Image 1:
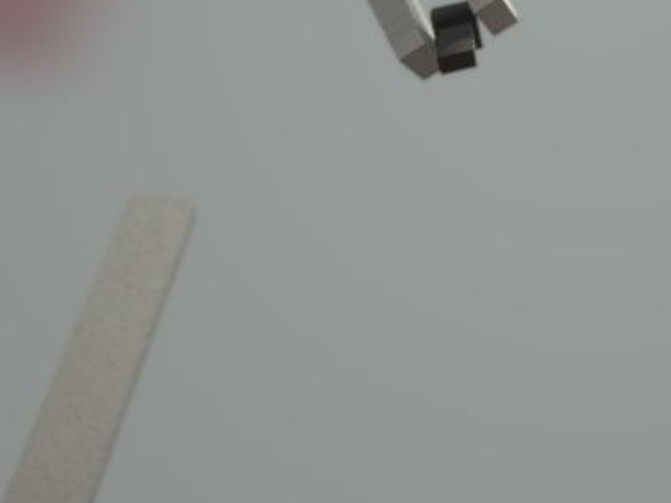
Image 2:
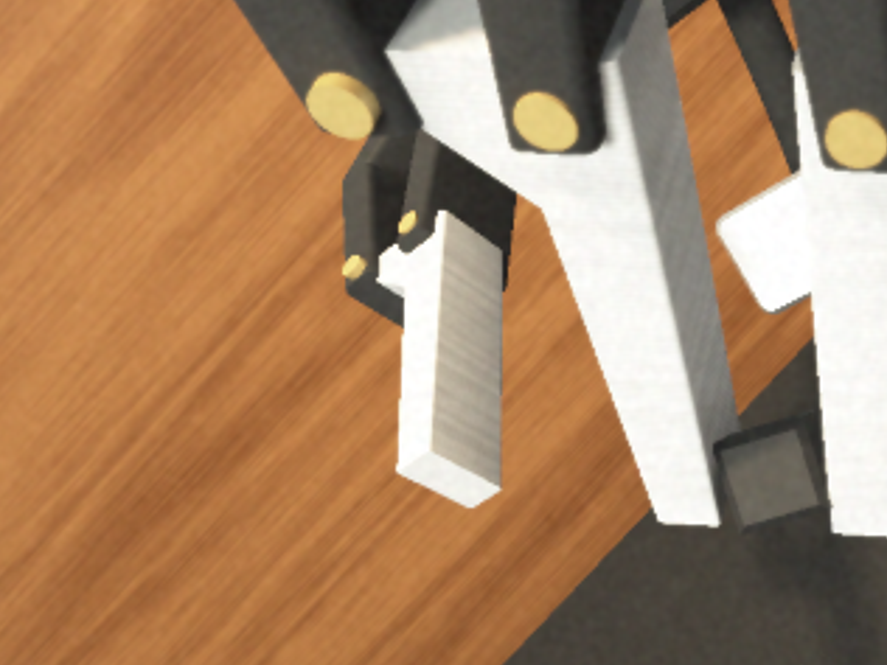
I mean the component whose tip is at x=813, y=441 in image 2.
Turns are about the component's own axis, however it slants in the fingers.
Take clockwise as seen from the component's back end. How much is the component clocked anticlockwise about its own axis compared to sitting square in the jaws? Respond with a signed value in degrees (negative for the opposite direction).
20

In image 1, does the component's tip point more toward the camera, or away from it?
toward

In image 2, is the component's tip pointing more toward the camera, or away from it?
away

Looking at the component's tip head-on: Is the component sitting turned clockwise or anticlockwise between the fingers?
clockwise
